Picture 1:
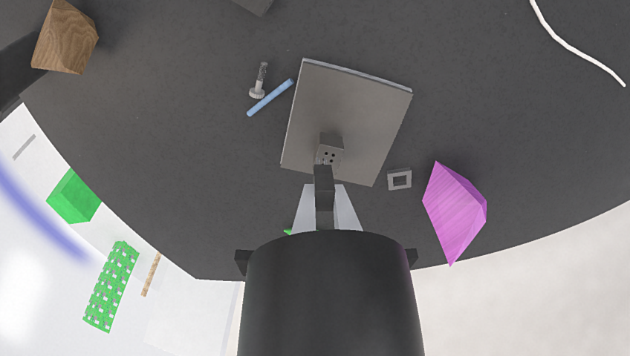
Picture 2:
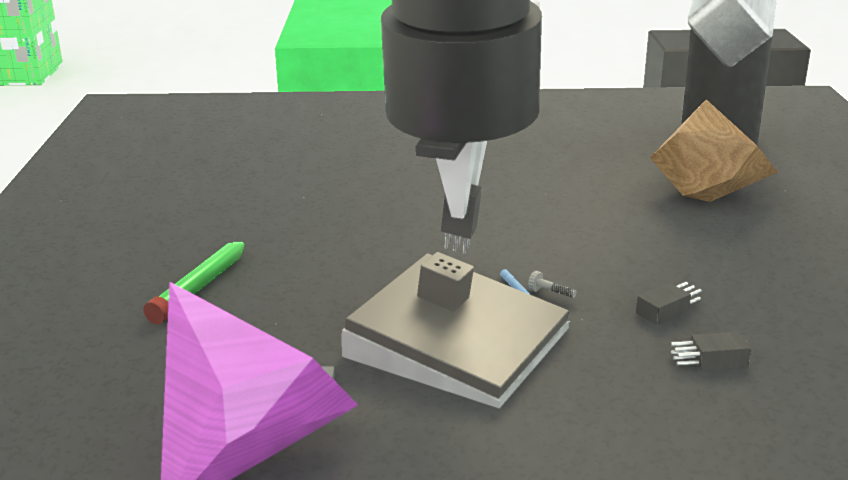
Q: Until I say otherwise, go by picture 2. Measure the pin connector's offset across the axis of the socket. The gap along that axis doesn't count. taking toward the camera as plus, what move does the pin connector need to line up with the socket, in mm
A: +4.6 mm
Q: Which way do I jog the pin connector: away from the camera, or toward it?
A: toward
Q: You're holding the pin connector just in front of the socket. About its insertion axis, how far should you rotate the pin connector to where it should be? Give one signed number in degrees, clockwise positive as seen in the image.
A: +12°
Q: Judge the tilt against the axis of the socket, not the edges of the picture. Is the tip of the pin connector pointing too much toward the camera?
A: No
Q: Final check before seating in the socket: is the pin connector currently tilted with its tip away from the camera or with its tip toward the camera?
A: It is tilted with its tip 4° away from the camera.
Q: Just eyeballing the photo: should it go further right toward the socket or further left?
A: It should go further left.
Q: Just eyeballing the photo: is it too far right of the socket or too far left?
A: It's too far right.
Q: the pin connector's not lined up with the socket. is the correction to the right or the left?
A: to the left
